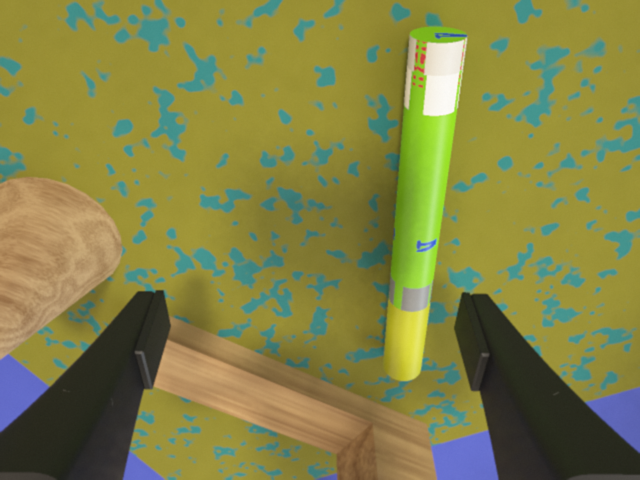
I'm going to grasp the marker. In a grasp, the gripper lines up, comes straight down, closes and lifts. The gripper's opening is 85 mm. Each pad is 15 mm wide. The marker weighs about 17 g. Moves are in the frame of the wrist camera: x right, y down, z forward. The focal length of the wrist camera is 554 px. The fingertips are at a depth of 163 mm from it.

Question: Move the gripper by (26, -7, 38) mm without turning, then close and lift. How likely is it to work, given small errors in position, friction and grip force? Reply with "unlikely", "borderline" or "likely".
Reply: unlikely

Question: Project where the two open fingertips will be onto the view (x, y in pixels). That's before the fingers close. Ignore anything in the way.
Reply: (268, 276) and (503, 278)

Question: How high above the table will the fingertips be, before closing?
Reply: 15 mm

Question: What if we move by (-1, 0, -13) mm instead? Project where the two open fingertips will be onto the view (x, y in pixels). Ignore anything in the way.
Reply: (150, 313) and (465, 316)

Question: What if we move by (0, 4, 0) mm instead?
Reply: (167, 321) and (457, 323)

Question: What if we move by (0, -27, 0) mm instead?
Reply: (168, 214) and (457, 217)
